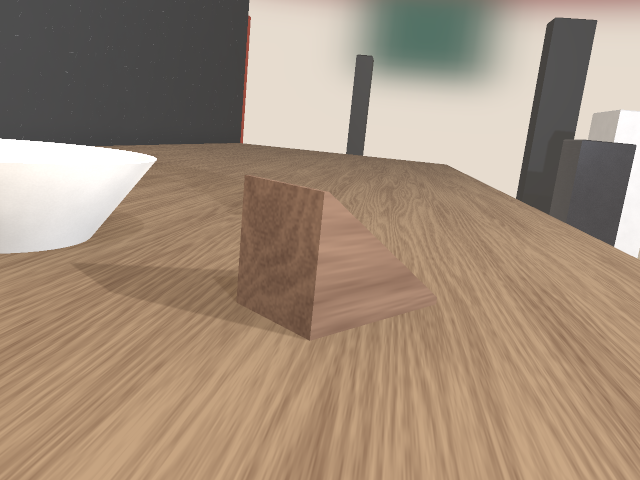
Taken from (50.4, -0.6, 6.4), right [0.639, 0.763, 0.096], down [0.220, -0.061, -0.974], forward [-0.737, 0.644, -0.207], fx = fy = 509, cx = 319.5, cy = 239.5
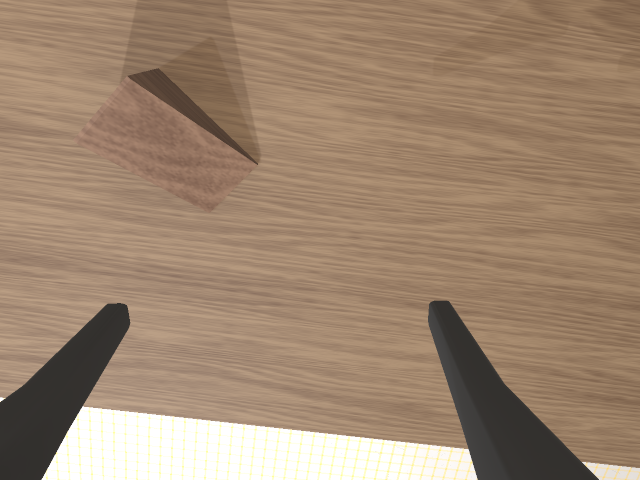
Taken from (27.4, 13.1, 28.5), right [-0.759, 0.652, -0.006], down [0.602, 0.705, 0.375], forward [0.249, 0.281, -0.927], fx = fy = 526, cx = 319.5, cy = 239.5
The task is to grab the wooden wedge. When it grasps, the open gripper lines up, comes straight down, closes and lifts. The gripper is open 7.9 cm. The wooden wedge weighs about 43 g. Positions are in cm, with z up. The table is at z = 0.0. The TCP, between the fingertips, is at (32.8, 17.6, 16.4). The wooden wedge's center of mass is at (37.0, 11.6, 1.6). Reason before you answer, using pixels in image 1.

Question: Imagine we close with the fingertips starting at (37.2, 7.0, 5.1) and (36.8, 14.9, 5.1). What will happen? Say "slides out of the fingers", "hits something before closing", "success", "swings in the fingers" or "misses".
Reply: Open fingertips: (224, 168) and (393, 172)
Their height above the table: 5.1 cm
Way in: clear.
Between the pads: nothing. They close 0.4 cm short of it.
Answer: misses
